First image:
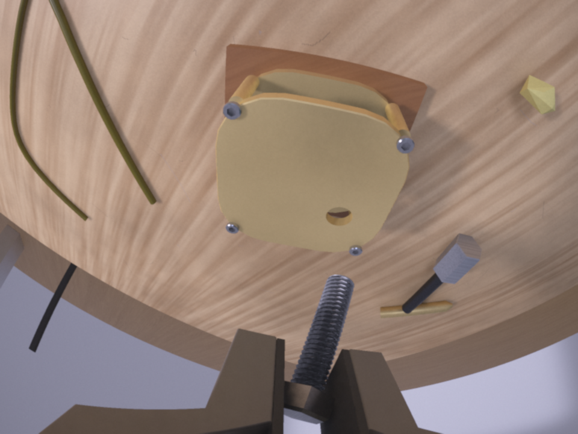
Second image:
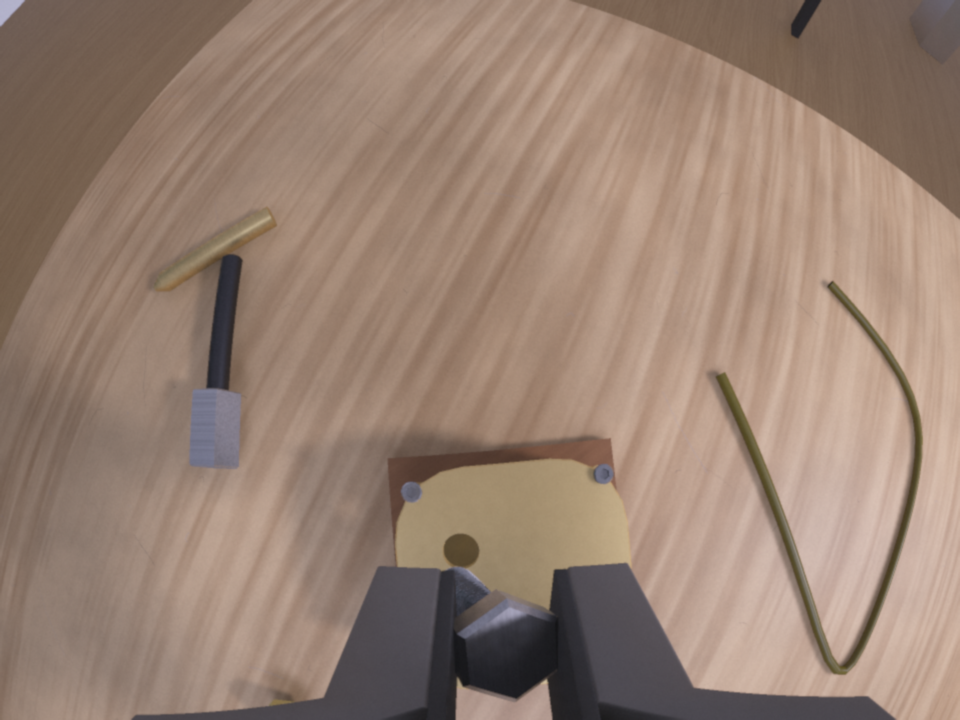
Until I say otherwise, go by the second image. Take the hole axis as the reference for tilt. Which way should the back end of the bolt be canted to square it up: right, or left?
It should be canted left.
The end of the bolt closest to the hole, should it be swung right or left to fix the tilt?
It should be swung right.
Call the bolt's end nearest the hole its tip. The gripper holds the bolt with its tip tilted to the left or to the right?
The tip is tilted to the left.
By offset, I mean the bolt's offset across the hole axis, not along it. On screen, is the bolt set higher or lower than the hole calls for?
lower
